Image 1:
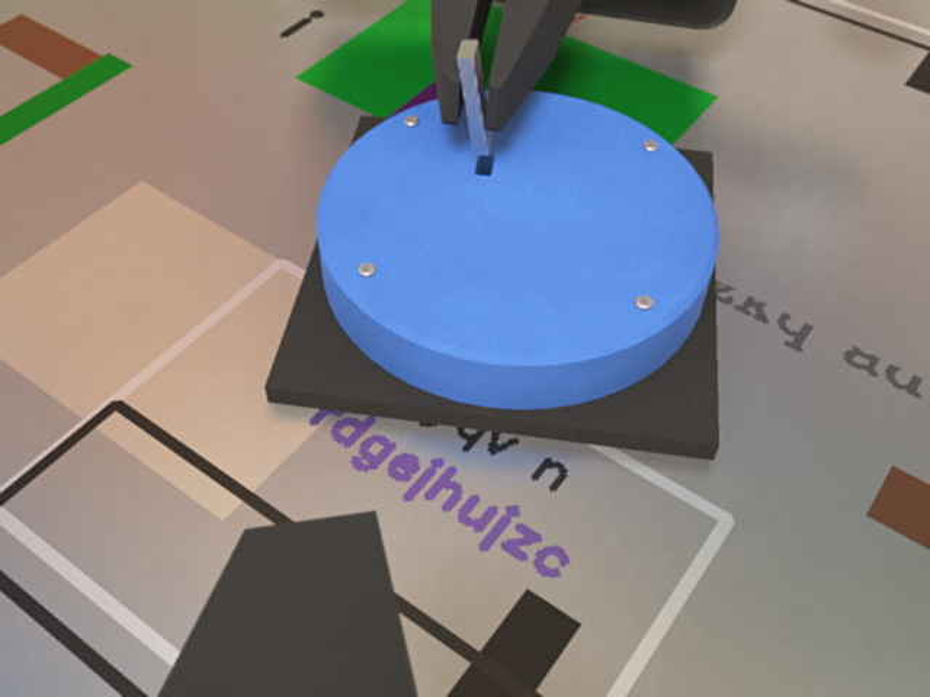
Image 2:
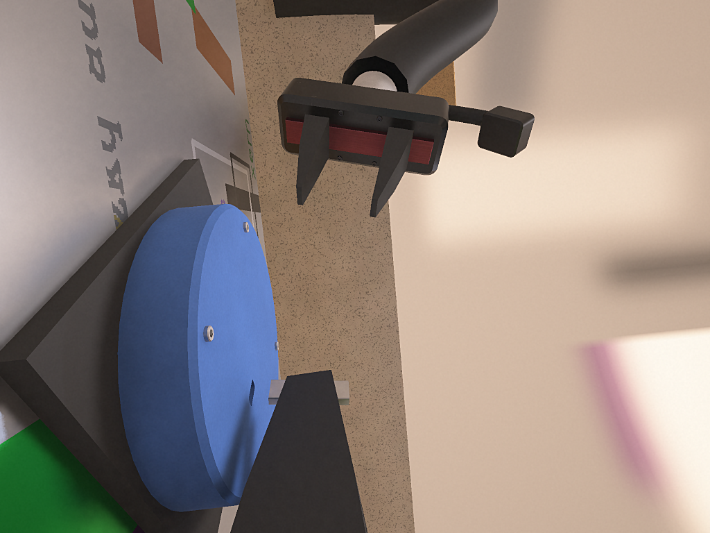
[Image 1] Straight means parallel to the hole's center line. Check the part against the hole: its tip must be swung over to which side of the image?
Left
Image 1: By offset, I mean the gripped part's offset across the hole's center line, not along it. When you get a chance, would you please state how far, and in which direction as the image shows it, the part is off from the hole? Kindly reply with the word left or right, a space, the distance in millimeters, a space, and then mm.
left 0.8 mm
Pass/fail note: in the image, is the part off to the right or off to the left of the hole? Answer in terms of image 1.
Off to the left
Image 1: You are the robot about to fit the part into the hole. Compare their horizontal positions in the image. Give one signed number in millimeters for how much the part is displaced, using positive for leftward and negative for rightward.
+0.8 mm
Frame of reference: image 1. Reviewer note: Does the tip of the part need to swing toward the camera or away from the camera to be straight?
The tip needs to swing 2° away from the camera.
